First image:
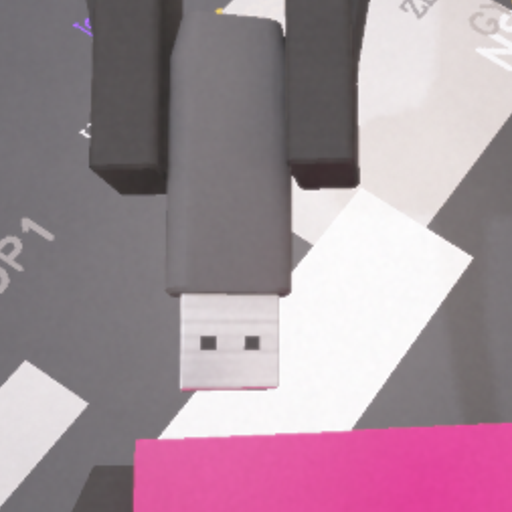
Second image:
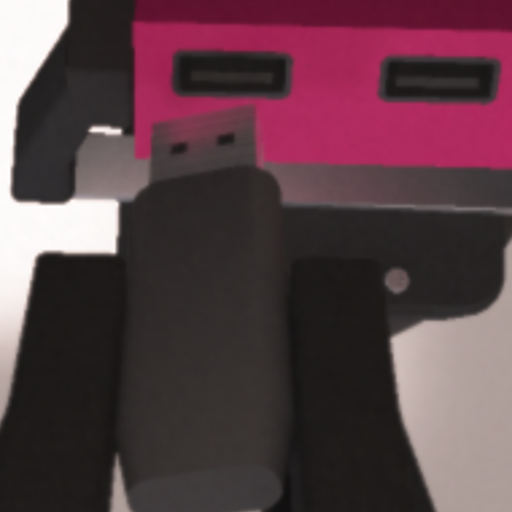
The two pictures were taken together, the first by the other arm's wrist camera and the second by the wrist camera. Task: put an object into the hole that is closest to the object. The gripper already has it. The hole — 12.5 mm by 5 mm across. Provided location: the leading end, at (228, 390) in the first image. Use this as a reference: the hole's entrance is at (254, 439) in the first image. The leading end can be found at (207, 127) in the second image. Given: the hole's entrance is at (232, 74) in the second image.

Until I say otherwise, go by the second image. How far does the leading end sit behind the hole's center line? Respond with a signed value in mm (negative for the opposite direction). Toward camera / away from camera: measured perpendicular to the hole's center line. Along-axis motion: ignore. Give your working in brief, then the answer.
The second image: leading end at (207, 127), hole at (232, 74)
The first image: leading end at (228, 390), hole at (254, 439)
Let g be the gap along the axis, d the offset away from the second image's camera, and s the offset to the right in the second image
s ≈ -2.7 mm
In the second image it looks 6.0 mm out along the axis: 0.55 g + 0.83 d + 0.01 s = 6.0
In the first image it looks 6.3 mm out along the axis: 1.0 g + 0.05 d + 0.01 s = 6.3
Solving: g = 6.2 mm, d = 3.2 mm
Answer: +3.2
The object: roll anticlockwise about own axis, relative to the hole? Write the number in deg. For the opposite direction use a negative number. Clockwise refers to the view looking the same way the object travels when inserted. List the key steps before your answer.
Across its leading end, its midline runs from (156, 137) to (259, 117)
Matched to the hole, that would run from (154, 126) to (260, 128)
So it's rolled about 15° anticlockwise
Answer: +15
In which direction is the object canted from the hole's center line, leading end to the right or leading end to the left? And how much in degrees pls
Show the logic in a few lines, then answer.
Leading end at (207, 127)
30 mm back along its center line: (205, 325)
If it were straight, that would be at (202, 313)
The difference has a component of 3.9 px to the right
At about 10.58 px/mm, that's 3.9 / 10.58 = 0.4 mm
Its tail end leans asin(0.4 / 30) = 1° that way, so its leading end points to the left
Answer: 1° left
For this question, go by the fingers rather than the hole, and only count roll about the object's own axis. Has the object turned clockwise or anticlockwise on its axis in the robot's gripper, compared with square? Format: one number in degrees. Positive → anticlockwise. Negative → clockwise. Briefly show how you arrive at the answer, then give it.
Across its leading end, its midline runs from (156, 137) to (259, 117)
Square in the fingers, that would run from (154, 126) to (260, 128)
So it's rolled about 15° anticlockwise
Answer: +15
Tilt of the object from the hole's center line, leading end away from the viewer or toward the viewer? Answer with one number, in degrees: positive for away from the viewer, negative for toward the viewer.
-3
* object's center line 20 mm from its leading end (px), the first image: (230, 234)
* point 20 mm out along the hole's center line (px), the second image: (231, 181)
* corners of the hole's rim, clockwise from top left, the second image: (178, 55), (286, 58), (284, 93), (178, 90)
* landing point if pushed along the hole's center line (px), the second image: (208, 96)
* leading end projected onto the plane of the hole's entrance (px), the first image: (228, 439)
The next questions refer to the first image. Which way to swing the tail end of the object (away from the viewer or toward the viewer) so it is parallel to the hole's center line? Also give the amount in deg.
3° away
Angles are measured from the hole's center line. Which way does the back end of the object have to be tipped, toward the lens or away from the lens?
Away from the lens
